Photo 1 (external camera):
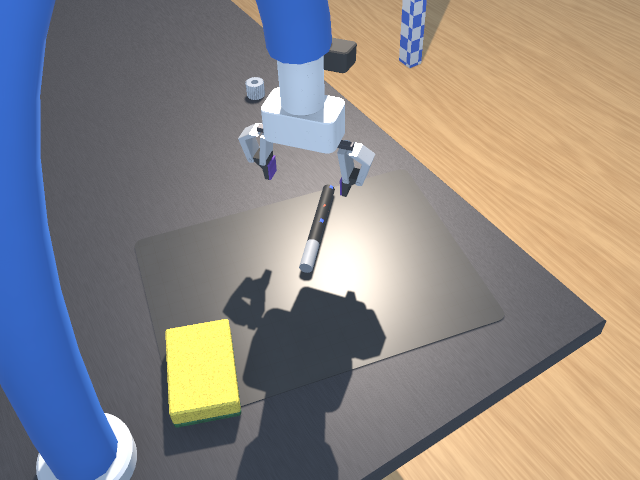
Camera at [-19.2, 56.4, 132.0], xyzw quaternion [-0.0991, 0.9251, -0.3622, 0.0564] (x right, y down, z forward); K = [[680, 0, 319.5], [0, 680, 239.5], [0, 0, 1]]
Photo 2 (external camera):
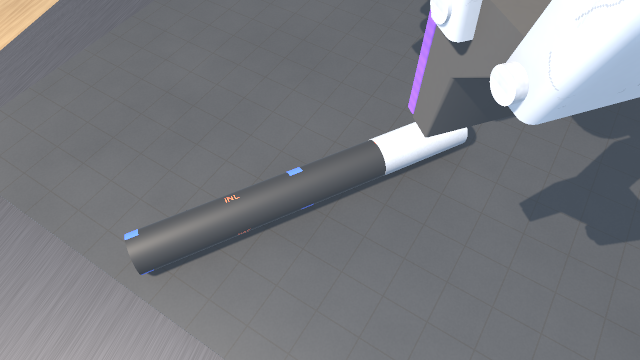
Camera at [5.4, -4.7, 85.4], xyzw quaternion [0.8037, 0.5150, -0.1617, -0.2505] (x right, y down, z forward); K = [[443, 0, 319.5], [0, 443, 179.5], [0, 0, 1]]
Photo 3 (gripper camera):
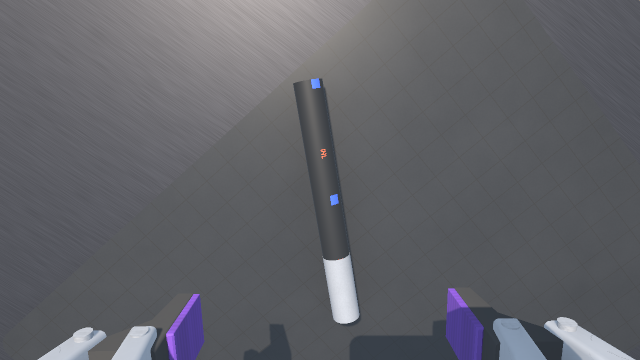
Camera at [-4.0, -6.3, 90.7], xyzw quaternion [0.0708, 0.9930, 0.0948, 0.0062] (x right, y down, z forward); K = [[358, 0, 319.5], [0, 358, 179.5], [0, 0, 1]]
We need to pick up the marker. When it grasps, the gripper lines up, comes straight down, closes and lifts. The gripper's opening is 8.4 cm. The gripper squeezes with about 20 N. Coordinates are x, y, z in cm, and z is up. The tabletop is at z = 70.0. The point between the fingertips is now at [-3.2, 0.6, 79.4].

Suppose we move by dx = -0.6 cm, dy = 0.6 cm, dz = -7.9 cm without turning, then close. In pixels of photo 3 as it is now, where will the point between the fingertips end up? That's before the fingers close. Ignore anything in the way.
[334, 244]

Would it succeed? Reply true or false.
false

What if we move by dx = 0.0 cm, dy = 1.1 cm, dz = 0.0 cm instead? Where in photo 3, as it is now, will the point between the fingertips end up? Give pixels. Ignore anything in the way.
[328, 344]

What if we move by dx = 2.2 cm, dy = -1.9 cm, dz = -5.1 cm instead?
[271, 224]
